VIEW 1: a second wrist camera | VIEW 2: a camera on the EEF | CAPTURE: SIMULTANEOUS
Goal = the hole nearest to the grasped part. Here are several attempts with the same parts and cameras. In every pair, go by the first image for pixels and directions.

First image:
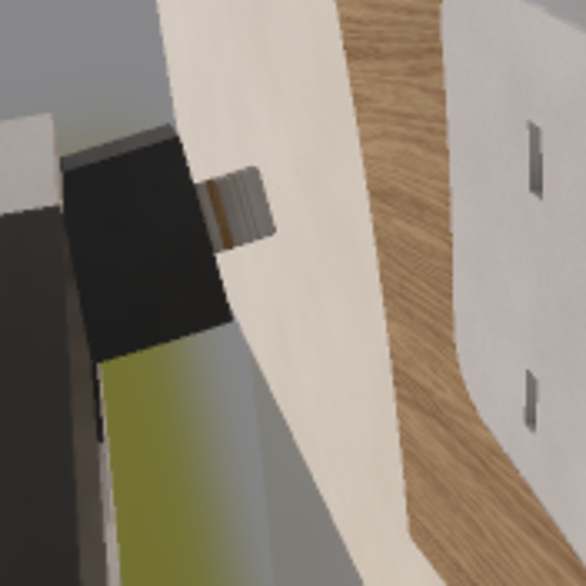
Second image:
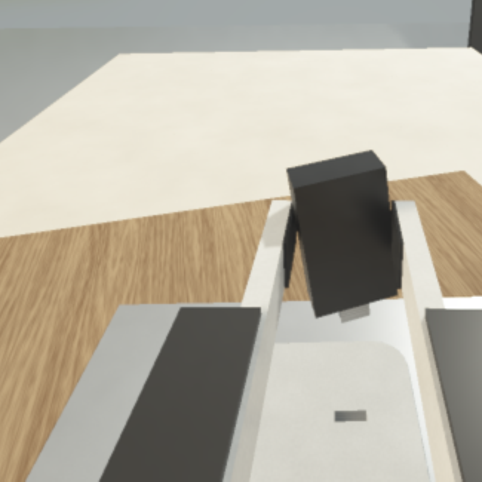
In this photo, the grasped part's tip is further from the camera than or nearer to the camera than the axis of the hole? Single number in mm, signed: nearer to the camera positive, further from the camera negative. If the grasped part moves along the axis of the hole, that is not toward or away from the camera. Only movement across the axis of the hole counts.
-3.7

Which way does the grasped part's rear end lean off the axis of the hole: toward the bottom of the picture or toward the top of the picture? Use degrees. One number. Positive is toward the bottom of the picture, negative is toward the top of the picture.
6

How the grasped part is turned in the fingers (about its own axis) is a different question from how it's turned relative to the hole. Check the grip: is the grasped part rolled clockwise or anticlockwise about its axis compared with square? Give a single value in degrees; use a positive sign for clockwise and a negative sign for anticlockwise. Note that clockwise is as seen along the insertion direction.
-15

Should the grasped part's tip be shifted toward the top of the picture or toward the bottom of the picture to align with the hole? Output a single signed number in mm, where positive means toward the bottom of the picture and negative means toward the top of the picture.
3.1
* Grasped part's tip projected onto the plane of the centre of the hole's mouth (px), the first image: (519,140)
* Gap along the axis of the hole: 36.7 mm

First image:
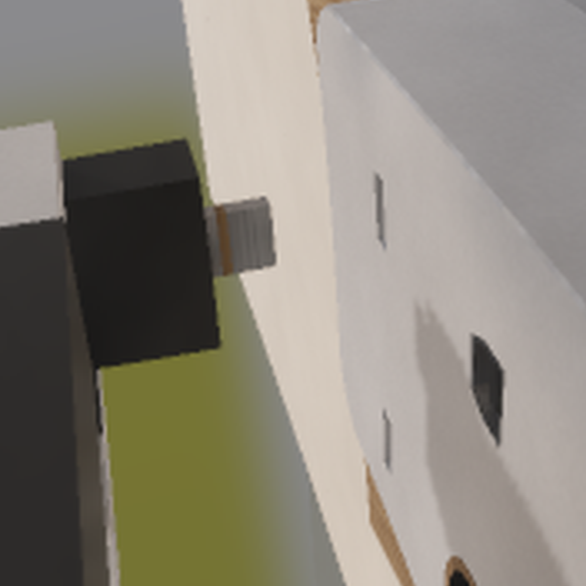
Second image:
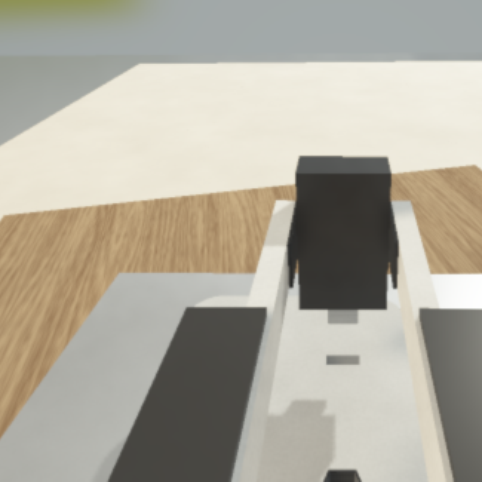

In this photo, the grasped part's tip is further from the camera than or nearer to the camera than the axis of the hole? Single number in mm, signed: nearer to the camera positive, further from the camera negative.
0.0

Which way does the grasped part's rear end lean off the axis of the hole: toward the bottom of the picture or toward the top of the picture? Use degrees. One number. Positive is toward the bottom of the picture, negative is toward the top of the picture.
0

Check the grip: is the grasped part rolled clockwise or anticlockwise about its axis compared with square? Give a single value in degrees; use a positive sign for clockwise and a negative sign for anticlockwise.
0

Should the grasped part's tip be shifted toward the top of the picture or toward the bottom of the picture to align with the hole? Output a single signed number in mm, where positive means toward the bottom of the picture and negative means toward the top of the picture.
0.0
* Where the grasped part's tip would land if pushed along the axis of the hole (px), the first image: (380,210)
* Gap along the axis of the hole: 14.6 mm

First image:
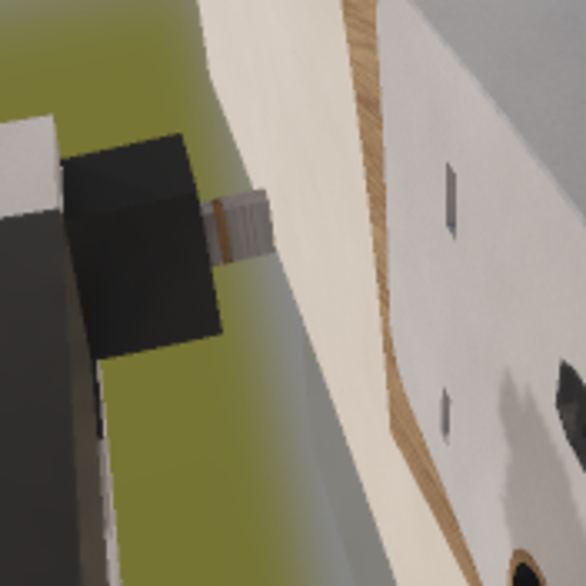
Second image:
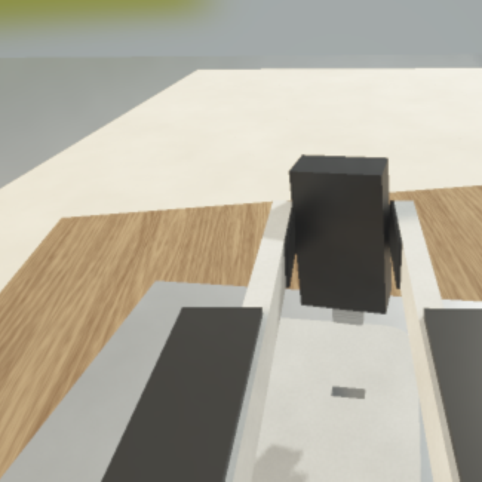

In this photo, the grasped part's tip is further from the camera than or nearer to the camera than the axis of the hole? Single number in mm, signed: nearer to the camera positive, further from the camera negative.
-3.3

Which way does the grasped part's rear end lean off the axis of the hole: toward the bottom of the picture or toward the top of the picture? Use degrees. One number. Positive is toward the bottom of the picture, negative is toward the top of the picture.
2

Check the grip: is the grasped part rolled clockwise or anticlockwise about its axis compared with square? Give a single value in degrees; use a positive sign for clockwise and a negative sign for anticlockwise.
13

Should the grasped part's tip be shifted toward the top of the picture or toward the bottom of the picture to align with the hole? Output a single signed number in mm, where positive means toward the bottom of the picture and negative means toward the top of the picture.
2.4
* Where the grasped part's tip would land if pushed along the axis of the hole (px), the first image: (440,183)
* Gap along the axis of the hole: 23.2 mm
